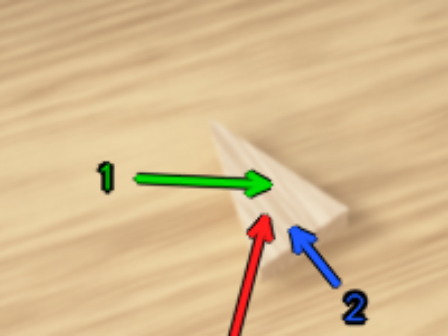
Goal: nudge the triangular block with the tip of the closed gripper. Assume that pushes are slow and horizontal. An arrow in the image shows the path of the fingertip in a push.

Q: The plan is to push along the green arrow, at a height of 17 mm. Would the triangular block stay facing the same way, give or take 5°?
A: No.

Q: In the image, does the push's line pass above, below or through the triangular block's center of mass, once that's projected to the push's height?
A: Above it

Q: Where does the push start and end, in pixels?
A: From [138, 178] to [267, 184]
